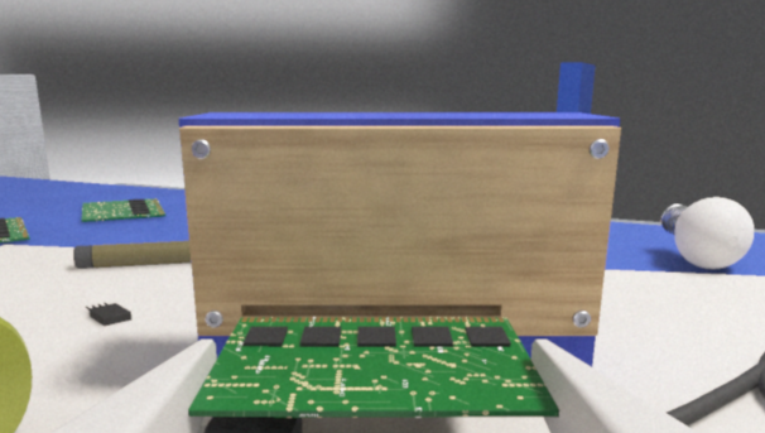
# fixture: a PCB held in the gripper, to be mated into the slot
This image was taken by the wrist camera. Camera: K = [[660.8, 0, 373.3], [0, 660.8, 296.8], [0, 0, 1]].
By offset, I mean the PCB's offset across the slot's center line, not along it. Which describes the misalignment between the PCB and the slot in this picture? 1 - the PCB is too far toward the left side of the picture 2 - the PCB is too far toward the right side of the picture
2
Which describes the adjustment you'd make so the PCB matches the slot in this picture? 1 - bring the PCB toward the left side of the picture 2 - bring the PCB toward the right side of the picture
1
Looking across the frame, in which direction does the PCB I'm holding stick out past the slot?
To the right.
